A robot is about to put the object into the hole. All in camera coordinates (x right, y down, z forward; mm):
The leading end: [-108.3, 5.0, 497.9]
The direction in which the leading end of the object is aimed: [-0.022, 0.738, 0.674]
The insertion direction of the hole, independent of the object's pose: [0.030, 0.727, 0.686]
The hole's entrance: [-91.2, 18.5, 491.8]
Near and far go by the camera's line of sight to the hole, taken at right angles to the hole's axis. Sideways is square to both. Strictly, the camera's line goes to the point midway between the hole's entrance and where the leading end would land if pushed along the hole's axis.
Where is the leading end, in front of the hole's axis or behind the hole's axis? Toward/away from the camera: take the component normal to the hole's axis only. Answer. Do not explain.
behind
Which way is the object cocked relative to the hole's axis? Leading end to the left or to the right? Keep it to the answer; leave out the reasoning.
left
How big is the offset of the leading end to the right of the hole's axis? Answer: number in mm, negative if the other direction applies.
-12.0
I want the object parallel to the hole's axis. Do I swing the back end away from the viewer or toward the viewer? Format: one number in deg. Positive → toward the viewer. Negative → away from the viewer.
0
